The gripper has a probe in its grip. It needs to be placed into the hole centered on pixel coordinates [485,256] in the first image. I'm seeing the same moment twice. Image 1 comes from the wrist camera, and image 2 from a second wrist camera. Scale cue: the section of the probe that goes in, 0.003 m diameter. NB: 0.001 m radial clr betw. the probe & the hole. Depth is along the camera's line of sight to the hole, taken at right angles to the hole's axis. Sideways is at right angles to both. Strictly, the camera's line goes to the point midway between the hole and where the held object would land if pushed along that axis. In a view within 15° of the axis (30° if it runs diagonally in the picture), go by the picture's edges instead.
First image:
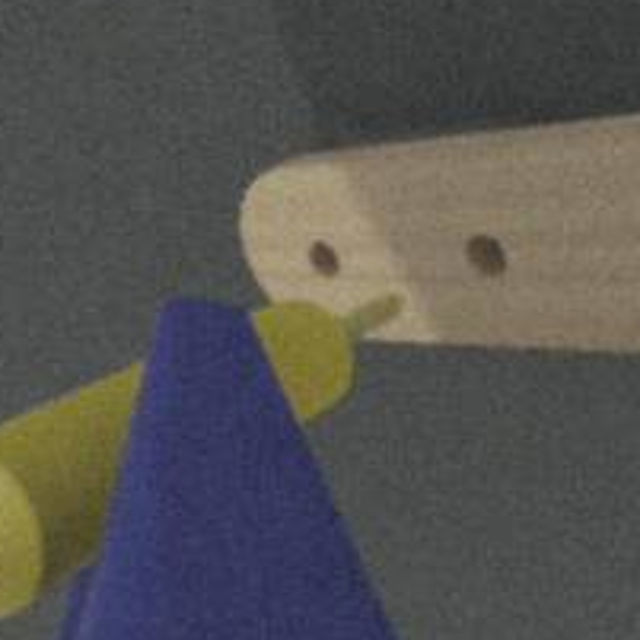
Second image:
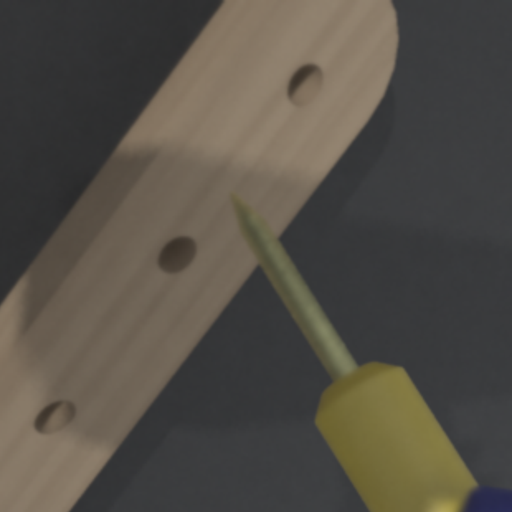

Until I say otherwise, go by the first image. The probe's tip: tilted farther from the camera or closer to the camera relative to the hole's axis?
farther
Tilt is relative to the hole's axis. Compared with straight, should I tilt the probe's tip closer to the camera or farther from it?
Closer to the camera.
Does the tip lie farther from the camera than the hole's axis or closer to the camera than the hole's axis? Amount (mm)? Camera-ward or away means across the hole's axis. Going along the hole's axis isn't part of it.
10 mm farther
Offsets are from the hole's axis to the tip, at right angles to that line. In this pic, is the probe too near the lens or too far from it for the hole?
Too far
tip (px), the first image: [403, 297]
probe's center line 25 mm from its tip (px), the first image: [306, 350]
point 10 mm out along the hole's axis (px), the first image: [433, 295]
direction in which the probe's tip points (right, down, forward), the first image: [0.54, -0.14, 0.83]
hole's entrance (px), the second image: [177, 255]
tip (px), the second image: [231, 192]
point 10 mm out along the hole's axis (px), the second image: [230, 304]
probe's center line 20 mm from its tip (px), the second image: [328, 345]
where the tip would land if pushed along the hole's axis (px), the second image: [211, 175]
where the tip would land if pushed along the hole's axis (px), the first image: [422, 283]
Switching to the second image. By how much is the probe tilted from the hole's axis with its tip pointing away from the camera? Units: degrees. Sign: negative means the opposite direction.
-15.8
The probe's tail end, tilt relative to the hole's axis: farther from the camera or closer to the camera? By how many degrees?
15.8 degrees farther
